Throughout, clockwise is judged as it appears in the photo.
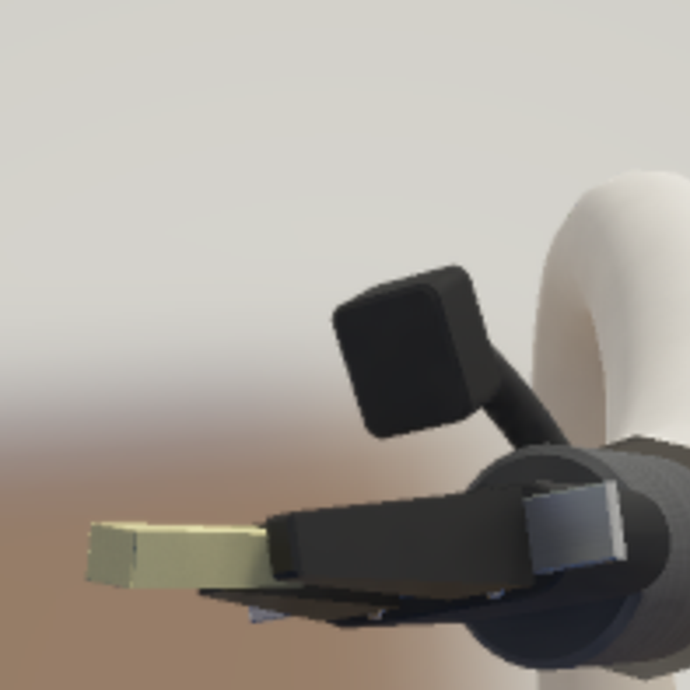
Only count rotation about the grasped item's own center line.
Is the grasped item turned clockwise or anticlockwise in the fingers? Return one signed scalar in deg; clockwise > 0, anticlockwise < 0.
17
